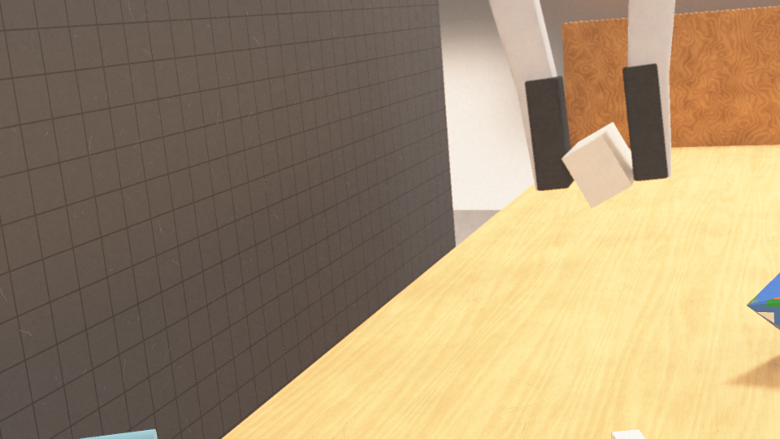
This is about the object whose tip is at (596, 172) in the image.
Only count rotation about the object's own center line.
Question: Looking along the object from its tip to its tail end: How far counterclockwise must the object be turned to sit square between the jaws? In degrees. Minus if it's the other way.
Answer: -24
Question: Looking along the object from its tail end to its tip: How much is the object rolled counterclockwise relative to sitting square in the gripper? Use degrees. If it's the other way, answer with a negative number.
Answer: -24
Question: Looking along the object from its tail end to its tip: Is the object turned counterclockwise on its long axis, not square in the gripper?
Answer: No
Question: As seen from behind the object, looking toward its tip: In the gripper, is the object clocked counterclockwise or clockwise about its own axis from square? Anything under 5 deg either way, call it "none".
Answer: Clockwise
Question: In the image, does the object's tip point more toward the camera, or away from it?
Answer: Toward
